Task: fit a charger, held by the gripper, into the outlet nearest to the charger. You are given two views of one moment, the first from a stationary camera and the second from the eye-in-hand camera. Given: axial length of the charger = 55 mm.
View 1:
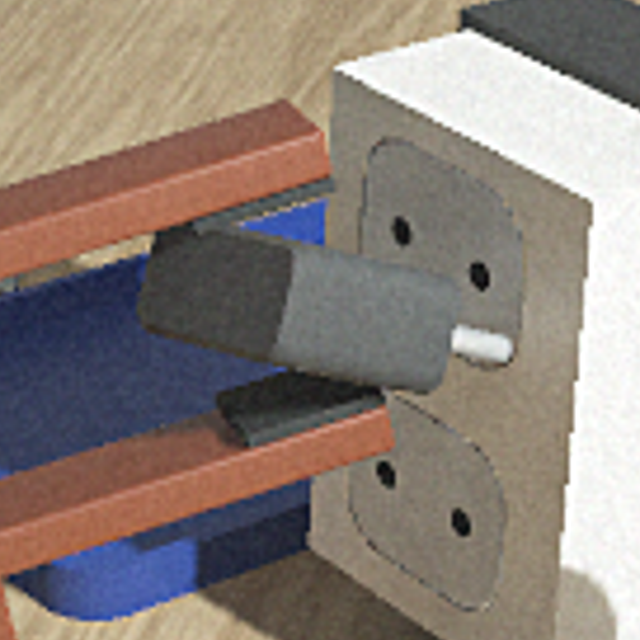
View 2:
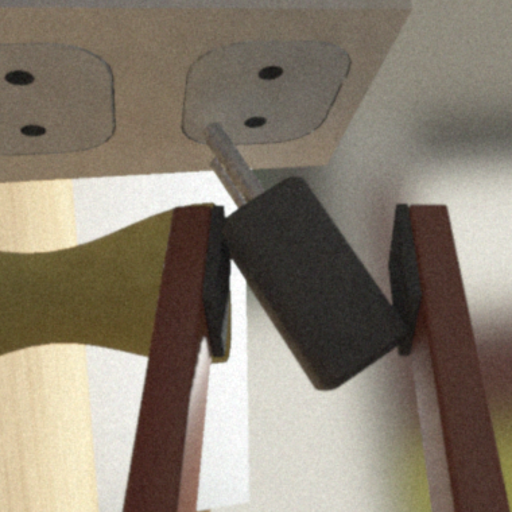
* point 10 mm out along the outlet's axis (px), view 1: (391, 268)
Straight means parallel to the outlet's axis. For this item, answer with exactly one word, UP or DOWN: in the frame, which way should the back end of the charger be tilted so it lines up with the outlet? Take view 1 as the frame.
DOWN
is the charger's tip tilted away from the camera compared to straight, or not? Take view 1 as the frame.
yes
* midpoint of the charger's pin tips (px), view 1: (457, 339)
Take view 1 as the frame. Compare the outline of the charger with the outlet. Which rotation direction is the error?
Counterclockwise
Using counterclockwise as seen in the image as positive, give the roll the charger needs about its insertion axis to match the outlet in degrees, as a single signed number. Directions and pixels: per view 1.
-12.4
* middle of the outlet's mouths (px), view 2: (262, 99)
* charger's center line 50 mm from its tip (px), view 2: (348, 346)
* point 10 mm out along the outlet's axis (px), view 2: (269, 142)
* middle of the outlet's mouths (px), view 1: (440, 253)
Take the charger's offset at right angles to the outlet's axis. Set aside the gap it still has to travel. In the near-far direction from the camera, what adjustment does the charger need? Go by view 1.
Move it farther from the camera.
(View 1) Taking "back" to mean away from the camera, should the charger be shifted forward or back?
back
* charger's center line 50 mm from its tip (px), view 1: (236, 290)
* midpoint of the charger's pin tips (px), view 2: (213, 144)
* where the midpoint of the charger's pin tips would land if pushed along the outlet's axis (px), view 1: (478, 331)
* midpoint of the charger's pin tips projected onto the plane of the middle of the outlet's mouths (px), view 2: (210, 125)
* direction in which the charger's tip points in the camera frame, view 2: [-0.55, -0.81, 0.21]
